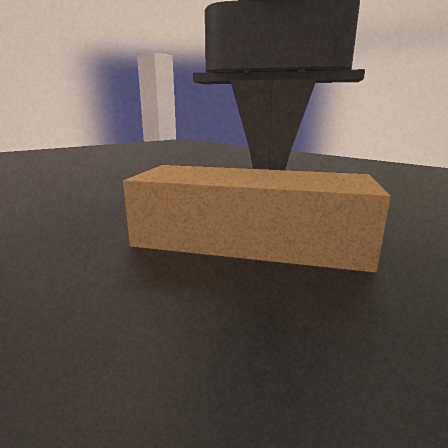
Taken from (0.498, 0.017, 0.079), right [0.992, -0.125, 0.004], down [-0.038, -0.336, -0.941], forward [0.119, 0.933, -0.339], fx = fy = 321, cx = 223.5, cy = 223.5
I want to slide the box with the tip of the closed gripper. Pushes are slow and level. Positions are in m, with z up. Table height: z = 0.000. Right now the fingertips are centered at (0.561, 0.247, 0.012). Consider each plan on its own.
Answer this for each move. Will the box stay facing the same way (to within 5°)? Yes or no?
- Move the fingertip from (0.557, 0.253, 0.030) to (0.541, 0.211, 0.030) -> Yes
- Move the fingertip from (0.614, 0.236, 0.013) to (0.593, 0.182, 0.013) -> No
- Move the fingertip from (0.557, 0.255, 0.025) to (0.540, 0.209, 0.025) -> Yes
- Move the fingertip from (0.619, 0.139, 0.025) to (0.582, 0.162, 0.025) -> Yes
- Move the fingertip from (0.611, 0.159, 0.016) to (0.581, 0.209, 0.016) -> No
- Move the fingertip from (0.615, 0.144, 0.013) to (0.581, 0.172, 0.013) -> Yes
